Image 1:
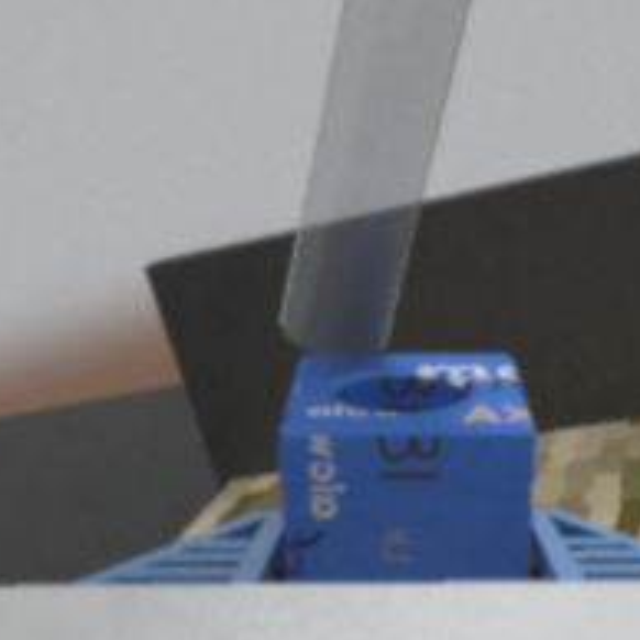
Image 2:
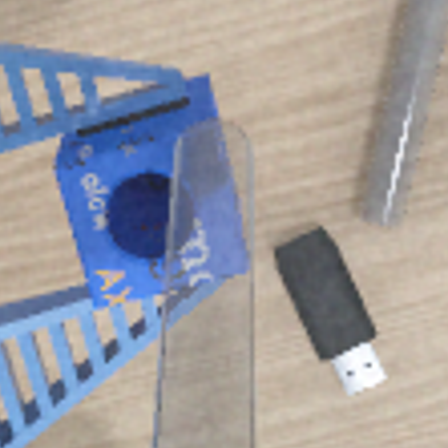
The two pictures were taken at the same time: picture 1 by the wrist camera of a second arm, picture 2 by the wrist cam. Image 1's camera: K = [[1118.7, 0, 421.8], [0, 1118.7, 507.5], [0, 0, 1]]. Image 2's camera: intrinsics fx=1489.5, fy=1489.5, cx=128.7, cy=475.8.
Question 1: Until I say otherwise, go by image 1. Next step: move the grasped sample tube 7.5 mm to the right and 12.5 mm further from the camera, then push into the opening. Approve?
Not yet. That move goes the wrong way. Swing the grasped sample tube's back end 13.8° to the left and 6.4° further from the camera, pivoting on its tip. Move the grasped sample tube 7.5 mm to the right and 12.5 mm nearer to the camera. Then slide it straight in.
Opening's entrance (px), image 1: [401, 387]
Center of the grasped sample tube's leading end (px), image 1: [331, 339]
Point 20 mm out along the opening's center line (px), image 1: [399, 192]
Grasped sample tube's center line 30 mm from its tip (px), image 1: [392, 69]
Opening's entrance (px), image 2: [150, 217]
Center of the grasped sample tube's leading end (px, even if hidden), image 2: [213, 152]
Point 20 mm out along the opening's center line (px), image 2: [148, 255]
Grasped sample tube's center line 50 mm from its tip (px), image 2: [207, 342]
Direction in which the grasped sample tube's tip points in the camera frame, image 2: [0.06, -0.65, 0.76]
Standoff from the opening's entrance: 1.9 mm
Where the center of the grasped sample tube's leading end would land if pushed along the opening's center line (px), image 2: [213, 150]
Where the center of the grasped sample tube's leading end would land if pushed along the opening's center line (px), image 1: [332, 355]
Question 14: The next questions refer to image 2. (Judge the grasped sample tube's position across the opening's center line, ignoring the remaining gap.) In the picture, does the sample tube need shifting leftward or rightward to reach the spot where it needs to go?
It needs shifting leftward.
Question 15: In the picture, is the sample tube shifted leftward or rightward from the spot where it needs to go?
It's shifted rightward.
